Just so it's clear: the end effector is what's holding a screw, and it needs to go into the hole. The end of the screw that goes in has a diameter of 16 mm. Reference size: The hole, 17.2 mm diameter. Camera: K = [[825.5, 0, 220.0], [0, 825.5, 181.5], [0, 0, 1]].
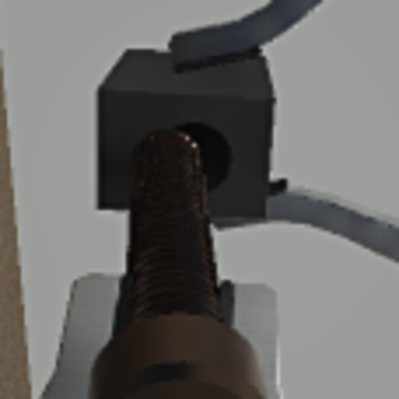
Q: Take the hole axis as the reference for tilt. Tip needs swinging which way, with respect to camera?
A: Away from the camera.
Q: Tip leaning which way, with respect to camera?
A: Toward the camera.
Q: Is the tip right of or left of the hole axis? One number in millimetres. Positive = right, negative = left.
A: -6
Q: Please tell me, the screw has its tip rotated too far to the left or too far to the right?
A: Too far to the left.
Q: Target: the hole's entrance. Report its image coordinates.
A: (194, 158)
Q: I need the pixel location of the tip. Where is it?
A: (166, 159)
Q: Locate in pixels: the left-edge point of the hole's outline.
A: (157, 151)
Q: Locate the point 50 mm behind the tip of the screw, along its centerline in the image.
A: (172, 283)
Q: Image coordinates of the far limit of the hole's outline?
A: (187, 193)
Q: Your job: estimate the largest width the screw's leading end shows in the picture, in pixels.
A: 65 px
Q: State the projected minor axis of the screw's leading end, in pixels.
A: 58 px
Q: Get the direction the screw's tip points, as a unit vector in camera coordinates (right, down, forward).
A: [-0.08, -0.44, 0.89]
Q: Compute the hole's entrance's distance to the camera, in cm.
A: 18.8 cm
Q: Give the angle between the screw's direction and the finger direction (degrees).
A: 24 degrees
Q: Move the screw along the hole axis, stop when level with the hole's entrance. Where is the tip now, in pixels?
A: (167, 156)
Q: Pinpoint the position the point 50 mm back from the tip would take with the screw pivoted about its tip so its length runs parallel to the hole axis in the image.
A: (143, 247)
